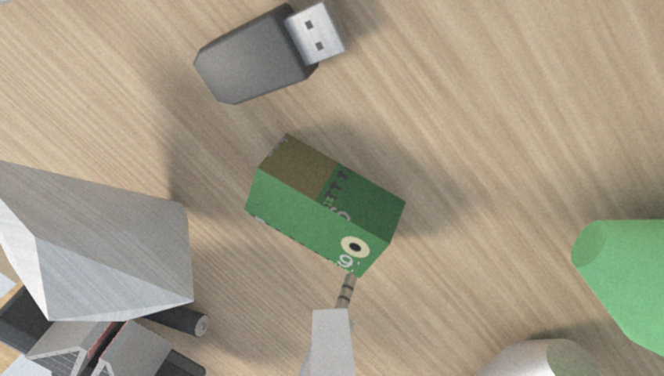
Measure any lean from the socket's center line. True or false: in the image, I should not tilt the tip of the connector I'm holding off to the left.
True
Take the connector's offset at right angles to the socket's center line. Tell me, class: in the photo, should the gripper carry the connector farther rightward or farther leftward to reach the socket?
It should carry it farther leftward.
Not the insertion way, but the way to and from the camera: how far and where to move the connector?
0.8 mm closer to the camera
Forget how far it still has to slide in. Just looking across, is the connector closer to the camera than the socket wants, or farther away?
farther away
